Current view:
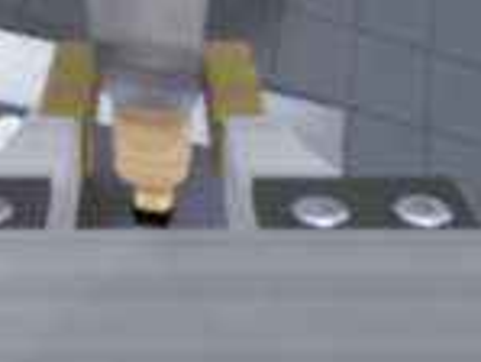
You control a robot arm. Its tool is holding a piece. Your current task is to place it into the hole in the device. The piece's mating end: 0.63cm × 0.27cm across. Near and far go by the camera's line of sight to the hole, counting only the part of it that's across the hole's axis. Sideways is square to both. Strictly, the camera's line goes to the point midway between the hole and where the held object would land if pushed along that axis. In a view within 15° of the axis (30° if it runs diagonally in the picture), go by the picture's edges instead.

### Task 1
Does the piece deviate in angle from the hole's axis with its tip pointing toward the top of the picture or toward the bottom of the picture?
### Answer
Down

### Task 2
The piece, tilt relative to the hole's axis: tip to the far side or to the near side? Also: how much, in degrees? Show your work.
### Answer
Tip at (152, 200)
50 mm back along its center line: (152, 39)
If it were straight, that would be at (277, 122)
The difference has a component of 54.0 px to the near side
At about 7.54 px/mm, that's 54.0 / 7.54 = 7.2 mm
Its rear end leans asin(7.2 / 50) = 8° that way, so its tip points to the far side
So: Far side, 8 degrees

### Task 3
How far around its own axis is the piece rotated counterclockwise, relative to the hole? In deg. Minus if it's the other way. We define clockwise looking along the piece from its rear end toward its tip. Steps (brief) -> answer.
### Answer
Across its tip, its midline runs from (133, 197) to (171, 204)
Matched to the hole, that would run from (132, 199) to (171, 202)
So it's rolled about 4° clockwise
So: -4

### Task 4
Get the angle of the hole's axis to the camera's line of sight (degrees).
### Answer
20 degrees

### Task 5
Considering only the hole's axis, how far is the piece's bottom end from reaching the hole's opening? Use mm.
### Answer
2.3 mm

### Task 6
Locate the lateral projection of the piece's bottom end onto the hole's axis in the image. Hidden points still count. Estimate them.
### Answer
(157, 211)

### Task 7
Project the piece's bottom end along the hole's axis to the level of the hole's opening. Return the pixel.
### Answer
(147, 203)

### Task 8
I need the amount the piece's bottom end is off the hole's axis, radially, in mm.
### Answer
1.8 mm
